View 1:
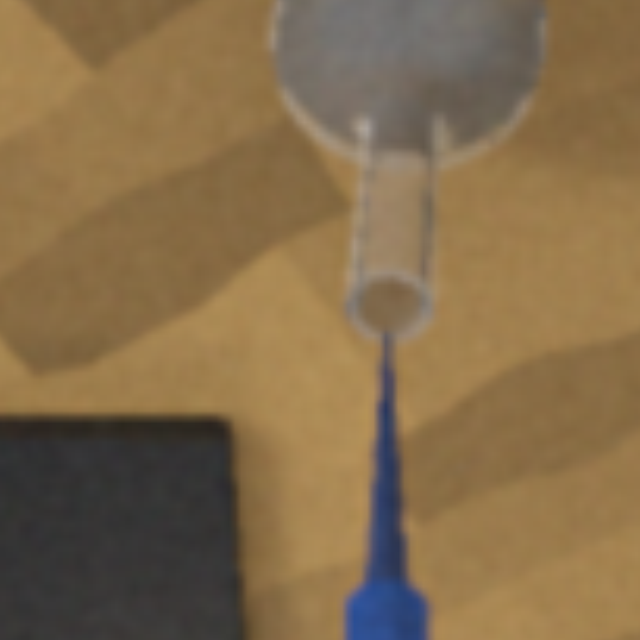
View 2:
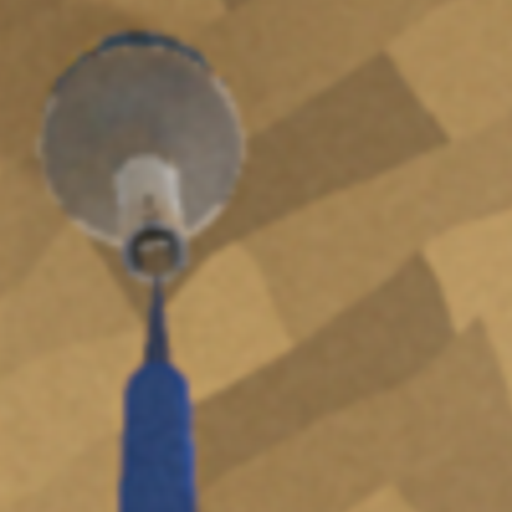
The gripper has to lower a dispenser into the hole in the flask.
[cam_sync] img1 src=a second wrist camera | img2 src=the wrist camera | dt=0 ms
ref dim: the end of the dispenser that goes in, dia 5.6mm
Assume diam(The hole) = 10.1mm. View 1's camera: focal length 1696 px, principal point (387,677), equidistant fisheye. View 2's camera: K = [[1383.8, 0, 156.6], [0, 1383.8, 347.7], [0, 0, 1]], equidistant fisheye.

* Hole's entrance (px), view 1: (390,306)
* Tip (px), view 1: (387,336)
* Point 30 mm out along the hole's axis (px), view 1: (381,433)
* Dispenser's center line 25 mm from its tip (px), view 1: (387,447)
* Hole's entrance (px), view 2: (154,252)
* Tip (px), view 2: (157,277)
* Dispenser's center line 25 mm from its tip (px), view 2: (157,323)
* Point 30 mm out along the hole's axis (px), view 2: (161,303)
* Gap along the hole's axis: 10.1 mm
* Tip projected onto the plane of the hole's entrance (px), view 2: (155,261)
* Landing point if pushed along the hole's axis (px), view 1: (389,296)

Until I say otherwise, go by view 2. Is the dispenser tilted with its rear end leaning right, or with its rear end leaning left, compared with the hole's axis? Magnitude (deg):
2° left

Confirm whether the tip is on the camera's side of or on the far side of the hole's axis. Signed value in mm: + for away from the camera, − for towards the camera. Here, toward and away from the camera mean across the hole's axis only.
1.7
